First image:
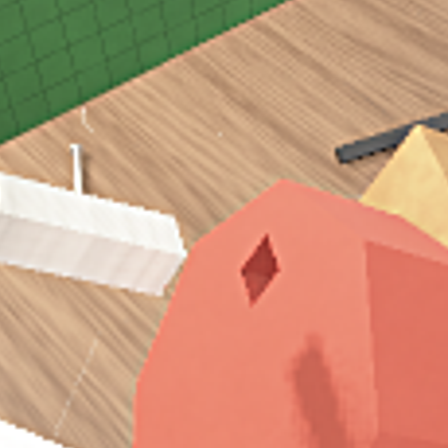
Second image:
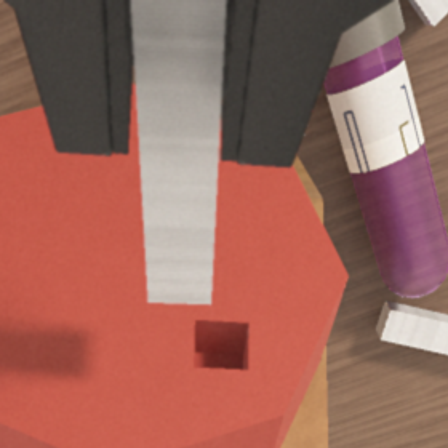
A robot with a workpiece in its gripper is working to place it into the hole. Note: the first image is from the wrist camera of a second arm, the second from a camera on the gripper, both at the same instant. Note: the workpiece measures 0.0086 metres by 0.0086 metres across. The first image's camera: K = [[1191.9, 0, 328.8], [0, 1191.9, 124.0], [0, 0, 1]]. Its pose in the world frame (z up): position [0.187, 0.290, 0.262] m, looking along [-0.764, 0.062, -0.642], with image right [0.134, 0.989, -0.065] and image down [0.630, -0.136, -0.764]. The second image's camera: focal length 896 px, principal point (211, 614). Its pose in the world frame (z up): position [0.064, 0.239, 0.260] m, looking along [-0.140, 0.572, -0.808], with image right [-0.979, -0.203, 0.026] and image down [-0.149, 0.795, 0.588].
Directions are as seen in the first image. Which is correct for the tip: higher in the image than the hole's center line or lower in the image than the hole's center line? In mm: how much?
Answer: Lower, 1.6 mm

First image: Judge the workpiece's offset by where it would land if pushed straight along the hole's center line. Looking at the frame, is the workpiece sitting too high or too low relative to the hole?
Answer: Too low

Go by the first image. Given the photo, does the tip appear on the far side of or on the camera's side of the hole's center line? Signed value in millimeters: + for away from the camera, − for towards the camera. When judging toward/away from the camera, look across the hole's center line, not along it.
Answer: -8.0

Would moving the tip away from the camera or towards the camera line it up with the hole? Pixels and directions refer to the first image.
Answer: Away

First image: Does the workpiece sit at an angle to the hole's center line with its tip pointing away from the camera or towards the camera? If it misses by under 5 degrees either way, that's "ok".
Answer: ok

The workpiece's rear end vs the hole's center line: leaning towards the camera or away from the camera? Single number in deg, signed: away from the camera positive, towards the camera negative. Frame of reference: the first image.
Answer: -2

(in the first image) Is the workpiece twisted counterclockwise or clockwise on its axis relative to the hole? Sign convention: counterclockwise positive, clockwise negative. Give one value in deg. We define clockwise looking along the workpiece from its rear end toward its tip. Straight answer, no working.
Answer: 0

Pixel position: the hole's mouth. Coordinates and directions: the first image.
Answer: (259, 269)

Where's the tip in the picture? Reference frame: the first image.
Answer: (167, 256)

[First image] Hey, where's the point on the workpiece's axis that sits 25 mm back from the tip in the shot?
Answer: (13, 220)

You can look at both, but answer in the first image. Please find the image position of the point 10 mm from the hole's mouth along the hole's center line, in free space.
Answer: (208, 256)

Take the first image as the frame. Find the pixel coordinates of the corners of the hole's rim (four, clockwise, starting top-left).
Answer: (266, 232), (279, 269), (252, 307), (240, 269)

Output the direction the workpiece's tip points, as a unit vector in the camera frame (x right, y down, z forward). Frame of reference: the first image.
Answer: [0.79, 0.26, 0.55]

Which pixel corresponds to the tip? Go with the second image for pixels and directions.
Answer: (180, 277)

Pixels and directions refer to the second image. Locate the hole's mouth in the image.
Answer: (221, 344)

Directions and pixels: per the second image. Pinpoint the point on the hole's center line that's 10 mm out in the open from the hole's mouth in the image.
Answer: (226, 307)

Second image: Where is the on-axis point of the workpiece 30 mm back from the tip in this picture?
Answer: (180, 95)

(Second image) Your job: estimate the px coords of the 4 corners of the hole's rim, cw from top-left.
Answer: (194, 319), (249, 322), (249, 370), (193, 367)

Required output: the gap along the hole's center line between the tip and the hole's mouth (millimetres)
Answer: 21.0 mm

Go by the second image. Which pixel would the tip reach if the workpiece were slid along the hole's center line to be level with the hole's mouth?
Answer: (176, 361)

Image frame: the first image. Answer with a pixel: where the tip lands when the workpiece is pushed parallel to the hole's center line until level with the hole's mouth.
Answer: (281, 285)
